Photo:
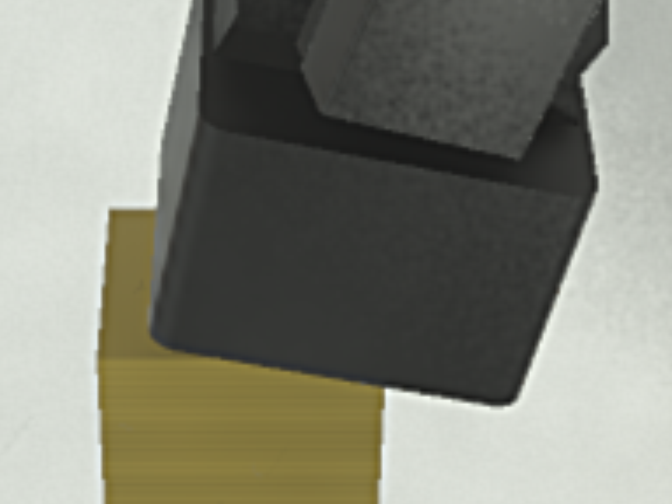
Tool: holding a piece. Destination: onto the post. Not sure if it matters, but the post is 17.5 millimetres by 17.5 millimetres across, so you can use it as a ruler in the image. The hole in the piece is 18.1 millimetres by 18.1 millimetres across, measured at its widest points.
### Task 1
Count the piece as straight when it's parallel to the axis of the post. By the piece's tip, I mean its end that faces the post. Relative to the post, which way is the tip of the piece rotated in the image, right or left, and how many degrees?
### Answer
Left, 12 degrees
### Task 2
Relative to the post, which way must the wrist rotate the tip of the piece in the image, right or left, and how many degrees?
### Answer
Right, 12 degrees
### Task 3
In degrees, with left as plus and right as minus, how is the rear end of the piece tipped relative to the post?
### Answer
-12°
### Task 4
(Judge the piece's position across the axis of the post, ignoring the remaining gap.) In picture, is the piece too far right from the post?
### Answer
Yes
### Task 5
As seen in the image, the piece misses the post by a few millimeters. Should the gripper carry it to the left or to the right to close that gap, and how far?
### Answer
To the left, 6 mm
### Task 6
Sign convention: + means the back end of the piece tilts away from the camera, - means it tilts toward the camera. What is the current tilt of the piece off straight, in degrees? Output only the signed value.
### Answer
-4
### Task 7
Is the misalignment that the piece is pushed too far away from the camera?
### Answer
No
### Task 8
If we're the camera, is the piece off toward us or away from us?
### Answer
toward us
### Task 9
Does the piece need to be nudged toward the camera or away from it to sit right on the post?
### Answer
Away from it
